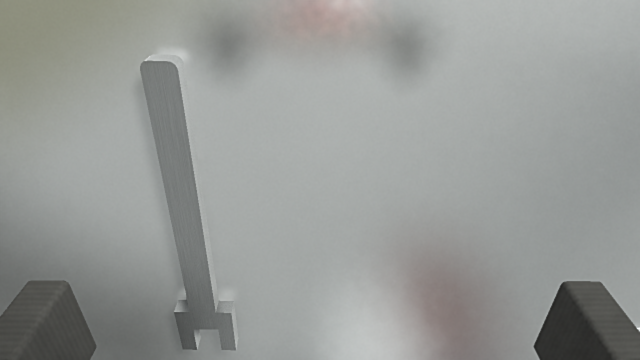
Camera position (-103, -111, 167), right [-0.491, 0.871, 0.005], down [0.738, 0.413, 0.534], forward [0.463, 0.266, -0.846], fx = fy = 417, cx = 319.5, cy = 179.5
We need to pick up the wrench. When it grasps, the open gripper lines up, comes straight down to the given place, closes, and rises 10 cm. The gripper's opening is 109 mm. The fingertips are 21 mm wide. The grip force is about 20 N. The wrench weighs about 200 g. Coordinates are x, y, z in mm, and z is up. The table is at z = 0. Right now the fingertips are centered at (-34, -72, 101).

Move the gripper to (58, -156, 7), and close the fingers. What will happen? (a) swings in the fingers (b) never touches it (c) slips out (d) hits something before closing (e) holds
d
